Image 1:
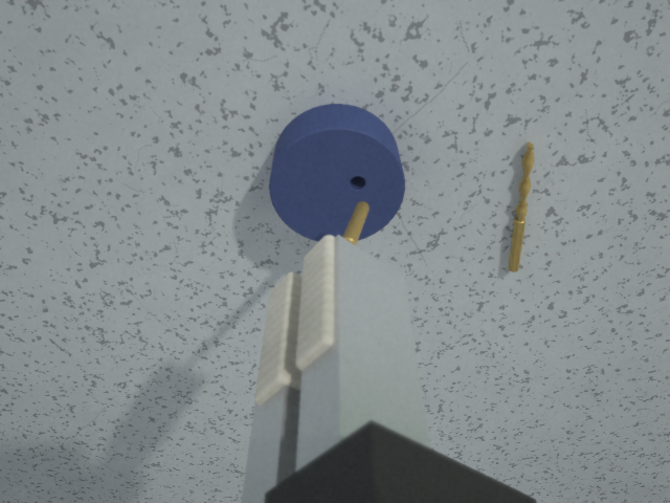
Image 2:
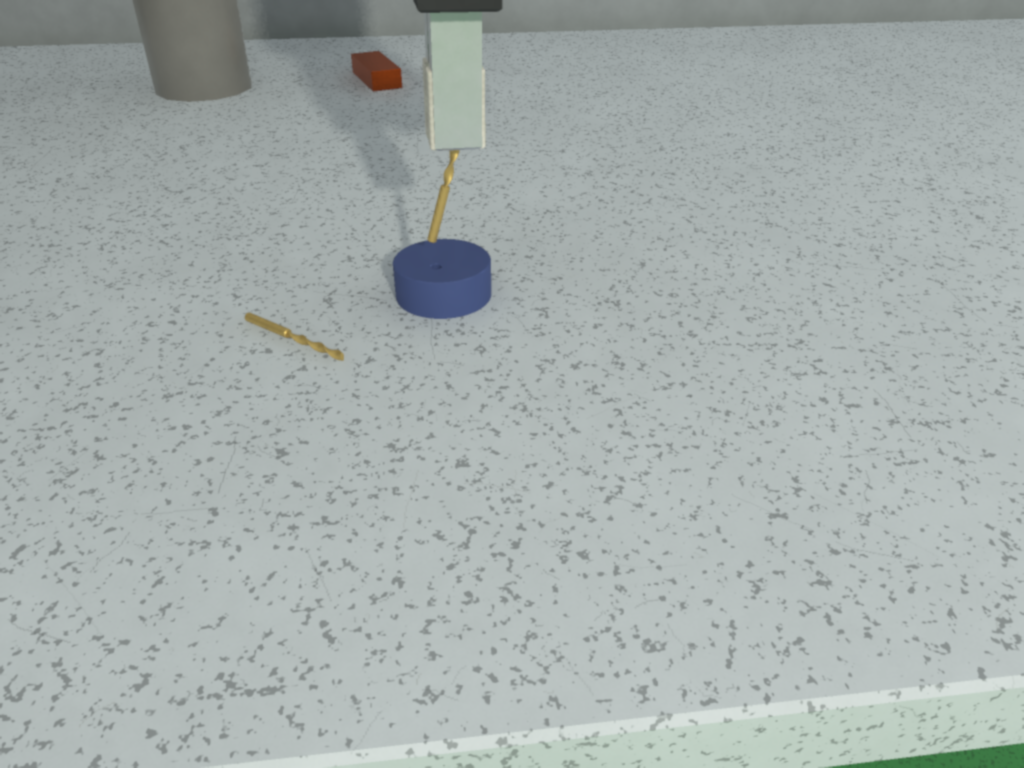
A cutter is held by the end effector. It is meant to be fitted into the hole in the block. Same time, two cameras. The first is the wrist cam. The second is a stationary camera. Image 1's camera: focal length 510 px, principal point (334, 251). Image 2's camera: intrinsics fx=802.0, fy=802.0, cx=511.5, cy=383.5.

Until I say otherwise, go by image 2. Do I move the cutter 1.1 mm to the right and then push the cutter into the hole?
Not yet. Tilt the cutter's back end 16.5° to the left, pivoting on its leading end. Then make that move, and guide it straight in.
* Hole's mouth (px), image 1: (357, 183)
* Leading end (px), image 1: (362, 207)
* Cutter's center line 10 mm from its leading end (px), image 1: (356, 222)
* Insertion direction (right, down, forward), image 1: [-0.02, -0.63, 0.78]
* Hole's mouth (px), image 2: (436, 266)
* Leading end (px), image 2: (431, 241)
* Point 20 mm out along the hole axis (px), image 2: (433, 220)
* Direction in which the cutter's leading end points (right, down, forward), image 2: [-0.28, 0.81, 0.52]
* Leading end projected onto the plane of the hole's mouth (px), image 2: (433, 266)
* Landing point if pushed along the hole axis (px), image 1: (360, 185)
